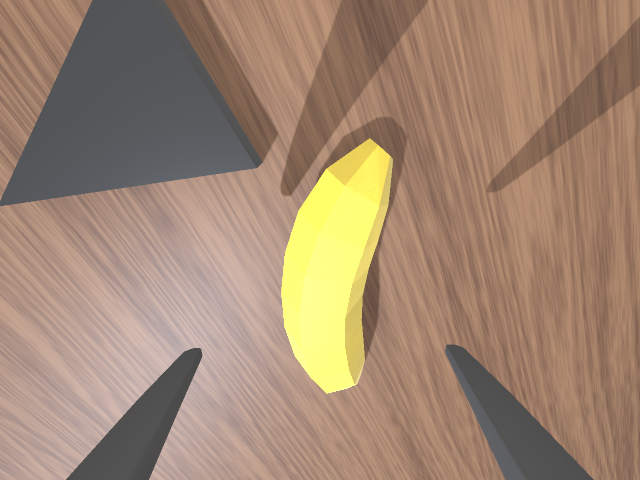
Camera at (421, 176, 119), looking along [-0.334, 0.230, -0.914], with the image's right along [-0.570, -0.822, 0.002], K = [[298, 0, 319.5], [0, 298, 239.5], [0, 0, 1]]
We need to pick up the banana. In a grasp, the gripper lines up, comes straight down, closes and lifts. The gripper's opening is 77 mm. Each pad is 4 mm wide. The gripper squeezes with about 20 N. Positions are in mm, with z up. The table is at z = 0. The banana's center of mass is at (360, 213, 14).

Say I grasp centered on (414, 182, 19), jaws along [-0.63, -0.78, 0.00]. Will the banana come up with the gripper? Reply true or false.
false
